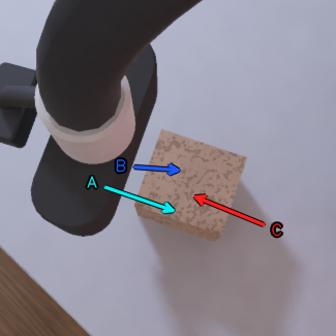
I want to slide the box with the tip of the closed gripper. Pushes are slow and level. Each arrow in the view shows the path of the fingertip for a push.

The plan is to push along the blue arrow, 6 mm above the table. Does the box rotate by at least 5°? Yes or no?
Yes
